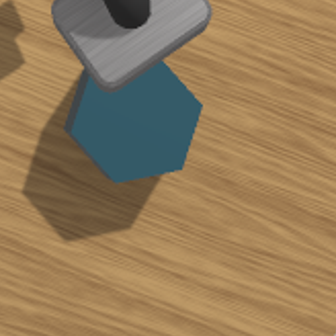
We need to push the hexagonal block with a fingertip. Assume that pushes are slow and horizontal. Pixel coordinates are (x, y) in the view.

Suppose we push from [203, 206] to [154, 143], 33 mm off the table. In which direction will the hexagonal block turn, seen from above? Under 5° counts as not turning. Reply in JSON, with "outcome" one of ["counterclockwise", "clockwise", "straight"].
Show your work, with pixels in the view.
In the view, it goes mostly up.
The center of mass is at [131, 117].
The push's line passes through the center of mass.
Pushing up, through the center of mass, slides it with almost no turn.
Answer: {"outcome": "straight"}
